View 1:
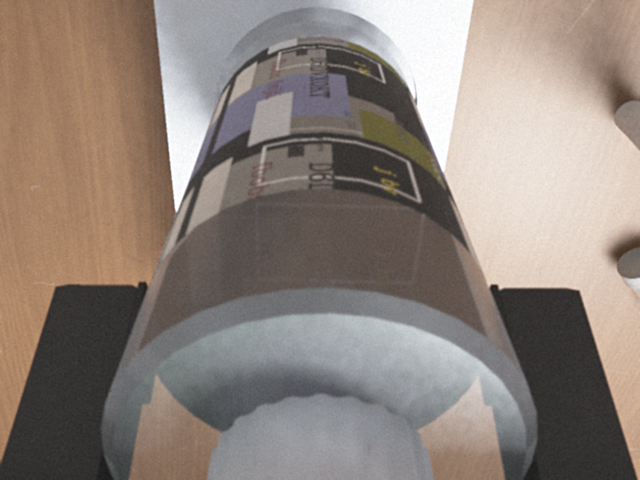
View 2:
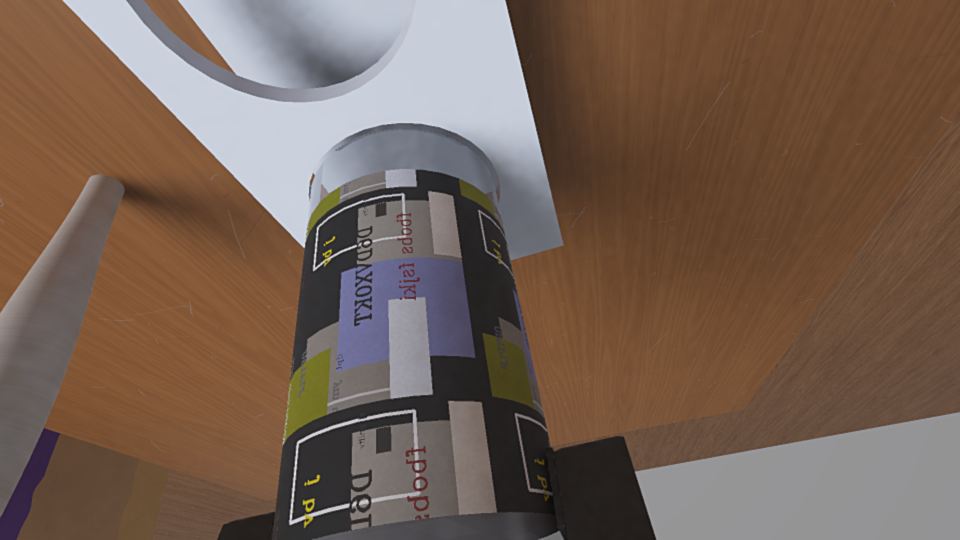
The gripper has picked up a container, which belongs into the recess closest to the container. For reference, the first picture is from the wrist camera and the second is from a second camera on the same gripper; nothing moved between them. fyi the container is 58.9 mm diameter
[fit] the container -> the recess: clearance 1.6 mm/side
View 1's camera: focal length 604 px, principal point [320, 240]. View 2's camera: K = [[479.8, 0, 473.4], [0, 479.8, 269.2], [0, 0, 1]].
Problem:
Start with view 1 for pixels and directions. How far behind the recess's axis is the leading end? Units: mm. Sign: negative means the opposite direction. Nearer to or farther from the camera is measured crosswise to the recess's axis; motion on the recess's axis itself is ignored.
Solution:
1.5
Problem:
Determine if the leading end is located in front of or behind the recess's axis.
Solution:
Behind
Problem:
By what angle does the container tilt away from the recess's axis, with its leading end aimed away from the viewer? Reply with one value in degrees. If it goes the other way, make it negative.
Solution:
0
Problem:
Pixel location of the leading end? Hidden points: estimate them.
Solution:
[316, 118]
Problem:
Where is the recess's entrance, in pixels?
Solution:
[316, 113]
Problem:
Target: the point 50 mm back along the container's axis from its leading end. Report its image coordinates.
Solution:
[317, 197]
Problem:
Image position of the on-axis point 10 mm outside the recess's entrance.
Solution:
[316, 125]
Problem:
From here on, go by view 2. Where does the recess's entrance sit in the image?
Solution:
[407, 202]
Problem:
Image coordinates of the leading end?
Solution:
[405, 199]
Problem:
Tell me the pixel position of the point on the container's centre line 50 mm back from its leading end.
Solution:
[413, 332]
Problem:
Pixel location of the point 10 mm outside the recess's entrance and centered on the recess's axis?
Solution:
[408, 224]
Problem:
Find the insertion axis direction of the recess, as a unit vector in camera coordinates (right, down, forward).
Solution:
[-0.12, -0.79, 0.59]
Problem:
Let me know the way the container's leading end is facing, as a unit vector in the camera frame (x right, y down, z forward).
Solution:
[-0.12, -0.80, 0.59]
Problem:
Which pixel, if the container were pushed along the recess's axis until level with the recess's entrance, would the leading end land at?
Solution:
[405, 199]
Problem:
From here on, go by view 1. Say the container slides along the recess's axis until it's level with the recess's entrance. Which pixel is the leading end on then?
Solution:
[316, 117]
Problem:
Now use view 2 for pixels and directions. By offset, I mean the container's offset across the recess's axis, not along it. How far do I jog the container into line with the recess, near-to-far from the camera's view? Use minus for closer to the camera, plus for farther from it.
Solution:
+1.4 mm
